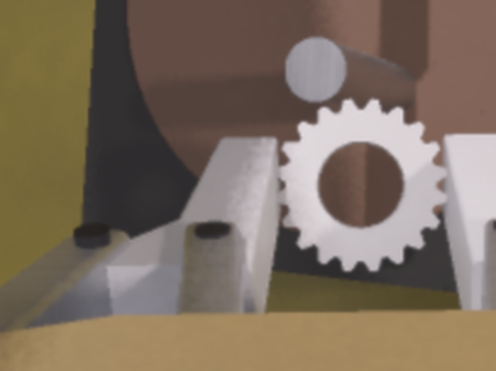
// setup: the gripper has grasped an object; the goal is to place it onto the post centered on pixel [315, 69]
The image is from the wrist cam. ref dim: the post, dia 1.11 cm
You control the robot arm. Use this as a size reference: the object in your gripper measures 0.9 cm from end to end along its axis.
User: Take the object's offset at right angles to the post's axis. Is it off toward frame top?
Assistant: No
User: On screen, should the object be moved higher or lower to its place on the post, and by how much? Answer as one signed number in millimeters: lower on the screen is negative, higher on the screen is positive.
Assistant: +18.7 mm
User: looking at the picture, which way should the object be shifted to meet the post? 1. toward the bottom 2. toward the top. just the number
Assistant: 2
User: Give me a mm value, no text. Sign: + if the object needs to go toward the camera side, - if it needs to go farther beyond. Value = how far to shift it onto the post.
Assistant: -11.9
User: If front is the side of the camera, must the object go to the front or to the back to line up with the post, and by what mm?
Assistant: To the back, 11.9 mm.
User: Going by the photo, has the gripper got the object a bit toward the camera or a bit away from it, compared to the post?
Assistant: A bit toward the camera, 11.9 mm.
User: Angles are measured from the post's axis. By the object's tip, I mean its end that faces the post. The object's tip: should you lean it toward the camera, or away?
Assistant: toward
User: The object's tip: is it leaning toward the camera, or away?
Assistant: away
